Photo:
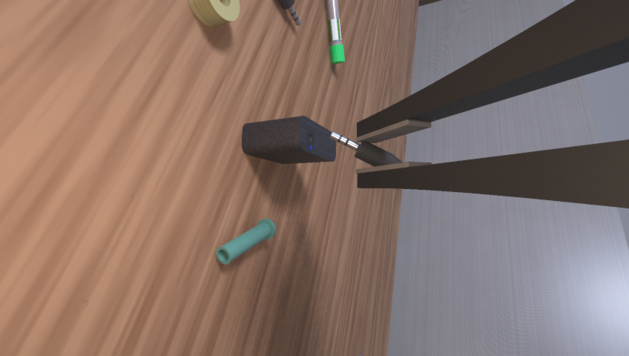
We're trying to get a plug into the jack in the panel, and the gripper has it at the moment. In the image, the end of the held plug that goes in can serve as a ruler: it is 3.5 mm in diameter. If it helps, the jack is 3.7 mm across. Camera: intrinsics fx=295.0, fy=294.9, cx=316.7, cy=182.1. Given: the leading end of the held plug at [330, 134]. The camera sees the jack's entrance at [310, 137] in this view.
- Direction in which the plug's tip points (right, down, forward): [-0.88, -0.46, 0.09]
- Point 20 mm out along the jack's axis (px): [351, 134]
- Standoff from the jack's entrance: 10.1 mm
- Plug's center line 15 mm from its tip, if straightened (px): [362, 131]
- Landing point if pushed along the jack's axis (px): [311, 136]

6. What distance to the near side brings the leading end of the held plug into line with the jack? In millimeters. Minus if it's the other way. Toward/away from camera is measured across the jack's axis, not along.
0.9

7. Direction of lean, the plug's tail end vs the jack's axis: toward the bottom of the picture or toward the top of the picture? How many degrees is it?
31 degrees down

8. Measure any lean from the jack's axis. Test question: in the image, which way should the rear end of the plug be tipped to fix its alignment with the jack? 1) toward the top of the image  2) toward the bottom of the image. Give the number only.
1

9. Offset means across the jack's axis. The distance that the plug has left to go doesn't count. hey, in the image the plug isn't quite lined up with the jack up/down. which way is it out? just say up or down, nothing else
up

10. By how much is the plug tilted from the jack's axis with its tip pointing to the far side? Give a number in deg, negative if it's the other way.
-16

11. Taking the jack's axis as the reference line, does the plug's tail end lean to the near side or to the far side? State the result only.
Far side
